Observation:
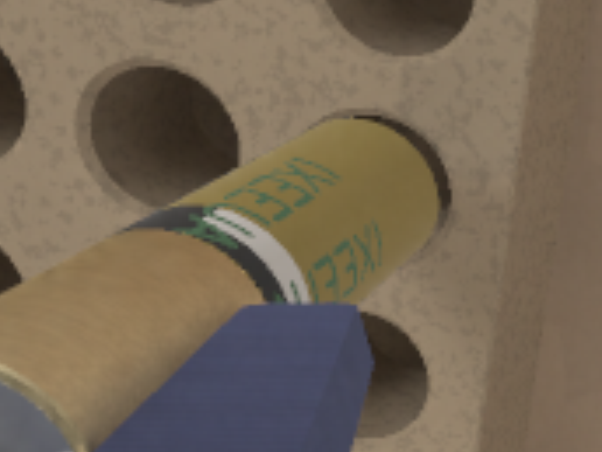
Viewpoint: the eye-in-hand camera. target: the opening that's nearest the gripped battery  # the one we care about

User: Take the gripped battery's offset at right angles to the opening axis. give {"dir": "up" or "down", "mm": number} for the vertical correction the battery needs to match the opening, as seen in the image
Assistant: {"dir": "down", "mm": 2.9}
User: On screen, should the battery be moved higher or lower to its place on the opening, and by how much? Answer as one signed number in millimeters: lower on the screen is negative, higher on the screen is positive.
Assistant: -2.9 mm
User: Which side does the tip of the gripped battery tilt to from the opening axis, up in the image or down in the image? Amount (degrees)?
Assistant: Up, 1°
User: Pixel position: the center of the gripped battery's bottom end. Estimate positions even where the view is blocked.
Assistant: (363, 192)
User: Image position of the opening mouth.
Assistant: (373, 190)
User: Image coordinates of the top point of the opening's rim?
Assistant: (362, 117)
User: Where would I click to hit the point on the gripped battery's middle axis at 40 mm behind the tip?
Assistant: (84, 389)
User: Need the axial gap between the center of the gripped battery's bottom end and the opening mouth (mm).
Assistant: 10.6 mm
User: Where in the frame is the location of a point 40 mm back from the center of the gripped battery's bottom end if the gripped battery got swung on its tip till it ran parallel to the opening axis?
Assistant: (79, 377)
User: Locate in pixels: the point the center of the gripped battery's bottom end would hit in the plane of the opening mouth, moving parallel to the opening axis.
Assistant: (408, 163)
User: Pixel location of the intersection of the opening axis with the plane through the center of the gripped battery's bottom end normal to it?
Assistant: (324, 222)
